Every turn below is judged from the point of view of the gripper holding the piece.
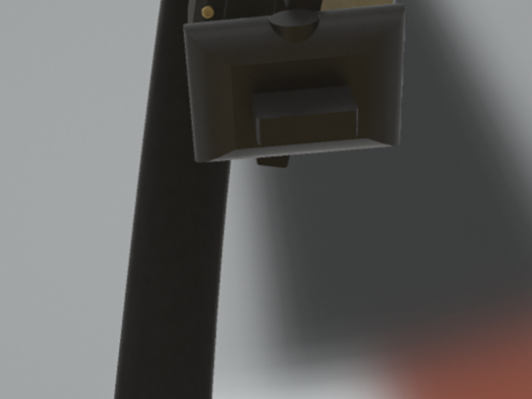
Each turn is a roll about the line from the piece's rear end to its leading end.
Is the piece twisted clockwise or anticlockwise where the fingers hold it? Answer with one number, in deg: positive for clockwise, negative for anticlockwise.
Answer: 13
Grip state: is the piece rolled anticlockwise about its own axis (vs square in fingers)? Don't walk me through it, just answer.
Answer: No
